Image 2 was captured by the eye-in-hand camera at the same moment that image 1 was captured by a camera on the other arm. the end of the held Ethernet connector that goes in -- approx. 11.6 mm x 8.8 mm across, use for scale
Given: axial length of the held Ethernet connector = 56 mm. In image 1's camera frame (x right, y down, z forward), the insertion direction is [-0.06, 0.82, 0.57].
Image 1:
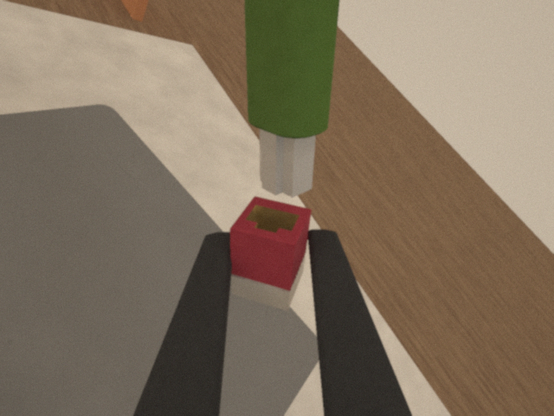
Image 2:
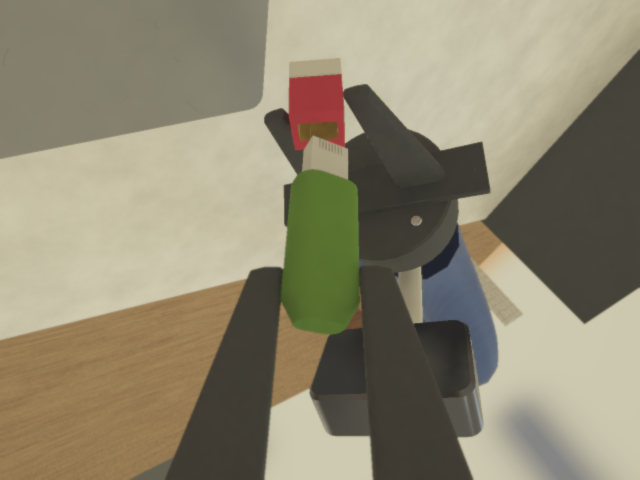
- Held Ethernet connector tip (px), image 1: (285, 185)
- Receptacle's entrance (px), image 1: (272, 217)
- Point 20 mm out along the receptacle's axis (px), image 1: (277, 145)
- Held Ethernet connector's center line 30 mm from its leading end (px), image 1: (289, 52)
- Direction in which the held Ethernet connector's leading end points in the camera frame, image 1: [-0.02, 0.85, 0.52]
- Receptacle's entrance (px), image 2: (318, 131)
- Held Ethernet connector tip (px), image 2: (325, 149)
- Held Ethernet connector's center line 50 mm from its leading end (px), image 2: (320, 303)
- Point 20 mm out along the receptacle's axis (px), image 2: (319, 181)
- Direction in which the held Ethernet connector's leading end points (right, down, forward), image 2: [0.03, -0.85, 0.53]
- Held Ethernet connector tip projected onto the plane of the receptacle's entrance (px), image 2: (324, 126)
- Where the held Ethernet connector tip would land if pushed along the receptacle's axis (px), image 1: (282, 215)
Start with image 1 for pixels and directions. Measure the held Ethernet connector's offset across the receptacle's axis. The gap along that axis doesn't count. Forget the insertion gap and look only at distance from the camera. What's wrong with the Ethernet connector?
Too far from the camera.
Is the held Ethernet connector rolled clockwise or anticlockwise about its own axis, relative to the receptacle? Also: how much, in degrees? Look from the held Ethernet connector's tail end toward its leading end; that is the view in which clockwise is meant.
Clockwise, 29°
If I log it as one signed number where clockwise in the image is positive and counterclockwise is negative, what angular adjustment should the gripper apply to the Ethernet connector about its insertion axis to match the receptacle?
-29°
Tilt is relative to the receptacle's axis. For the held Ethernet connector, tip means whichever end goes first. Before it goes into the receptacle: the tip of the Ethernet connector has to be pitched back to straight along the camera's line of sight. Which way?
Away from the lens
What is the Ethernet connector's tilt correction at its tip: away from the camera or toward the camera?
The tip needs 3° away from the camera.
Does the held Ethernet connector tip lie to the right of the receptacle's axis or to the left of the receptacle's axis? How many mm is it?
Right, 2.6 mm
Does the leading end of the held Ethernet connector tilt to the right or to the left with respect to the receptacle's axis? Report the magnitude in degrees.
Right, 2°
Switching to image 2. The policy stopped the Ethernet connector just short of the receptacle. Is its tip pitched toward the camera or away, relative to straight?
Its tip is pitched away from the camera.
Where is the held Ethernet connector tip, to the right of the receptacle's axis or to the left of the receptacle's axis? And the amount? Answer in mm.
Right, 2.1 mm
